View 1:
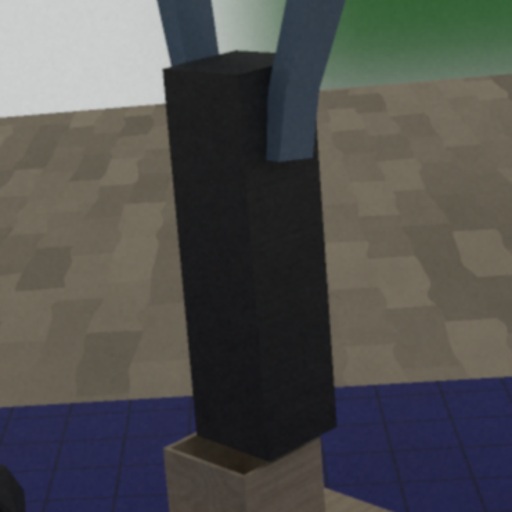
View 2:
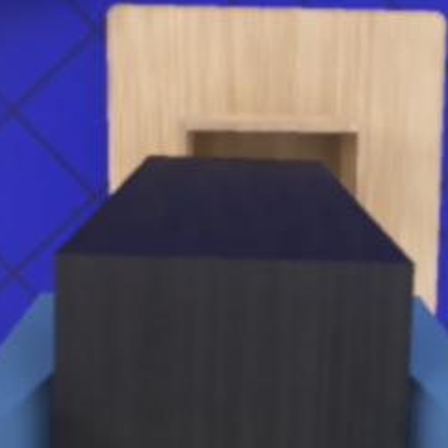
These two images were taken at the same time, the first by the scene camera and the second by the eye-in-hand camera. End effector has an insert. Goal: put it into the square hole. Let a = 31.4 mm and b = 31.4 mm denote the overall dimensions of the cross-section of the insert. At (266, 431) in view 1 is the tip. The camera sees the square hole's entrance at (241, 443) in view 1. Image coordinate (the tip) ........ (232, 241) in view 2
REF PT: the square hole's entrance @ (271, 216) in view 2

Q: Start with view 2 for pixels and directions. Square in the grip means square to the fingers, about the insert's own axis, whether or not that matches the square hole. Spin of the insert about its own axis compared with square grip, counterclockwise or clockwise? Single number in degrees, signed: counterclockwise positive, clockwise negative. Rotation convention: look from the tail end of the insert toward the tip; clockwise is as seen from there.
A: -1.2
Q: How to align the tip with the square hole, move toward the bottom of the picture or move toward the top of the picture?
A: up
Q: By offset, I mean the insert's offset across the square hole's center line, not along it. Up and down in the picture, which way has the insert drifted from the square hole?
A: Down
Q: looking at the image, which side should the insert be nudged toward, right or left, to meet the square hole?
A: right
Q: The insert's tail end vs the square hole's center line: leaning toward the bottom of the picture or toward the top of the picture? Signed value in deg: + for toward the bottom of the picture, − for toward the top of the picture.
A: 0.0
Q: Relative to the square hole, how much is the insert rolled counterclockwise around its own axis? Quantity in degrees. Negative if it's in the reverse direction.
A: -1.2
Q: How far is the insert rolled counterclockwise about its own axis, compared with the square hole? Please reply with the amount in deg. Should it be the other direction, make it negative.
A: -1.2
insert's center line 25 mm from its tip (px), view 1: (260, 357)
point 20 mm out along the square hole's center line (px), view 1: (236, 385)
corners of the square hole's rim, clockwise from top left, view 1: (170, 447), (238, 414), (313, 438), (244, 475)
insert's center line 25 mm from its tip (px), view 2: (232, 263)
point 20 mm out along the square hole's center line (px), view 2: (275, 230)
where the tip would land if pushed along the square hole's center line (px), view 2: (232, 238)
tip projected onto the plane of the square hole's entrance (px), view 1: (267, 444)
